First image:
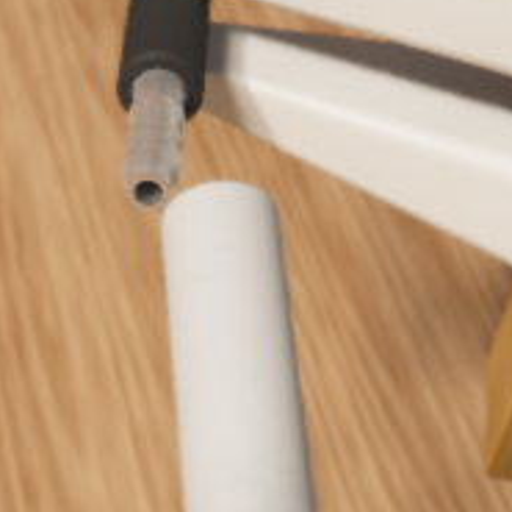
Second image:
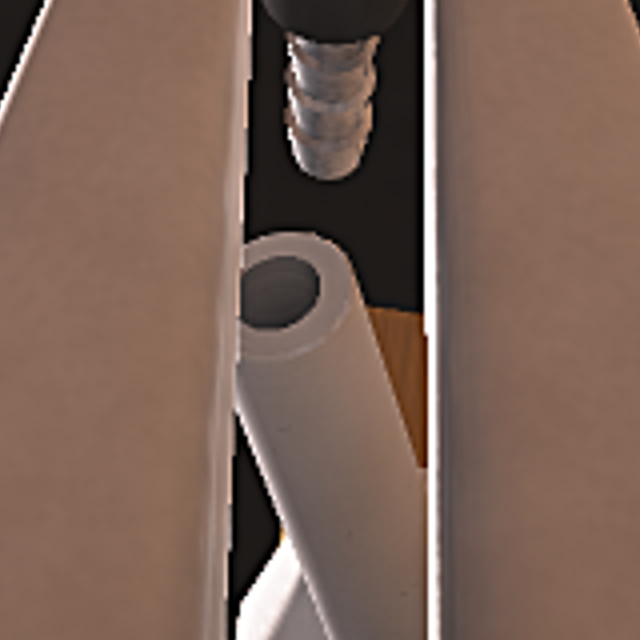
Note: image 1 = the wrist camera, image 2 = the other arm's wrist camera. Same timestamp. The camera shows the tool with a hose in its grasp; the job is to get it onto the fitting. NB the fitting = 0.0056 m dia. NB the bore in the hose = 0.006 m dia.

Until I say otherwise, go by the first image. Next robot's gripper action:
Tilt the hose's rear end 8° left and 15° towards the camera, pivoting on its leading end. Move the hose 6.7 mm left and 2.9 mm away from the camera. Then guide it straight on.
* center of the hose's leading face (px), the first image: (220, 218)
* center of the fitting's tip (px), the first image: (148, 193)
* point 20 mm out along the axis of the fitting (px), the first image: (132, 337)
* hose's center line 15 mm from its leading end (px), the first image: (235, 362)
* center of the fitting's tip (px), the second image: (327, 150)
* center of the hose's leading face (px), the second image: (276, 292)
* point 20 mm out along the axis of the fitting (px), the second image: (321, 309)
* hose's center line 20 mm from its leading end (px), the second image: (343, 475)
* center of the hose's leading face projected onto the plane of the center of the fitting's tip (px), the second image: (276, 237)
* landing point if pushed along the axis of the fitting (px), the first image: (222, 174)
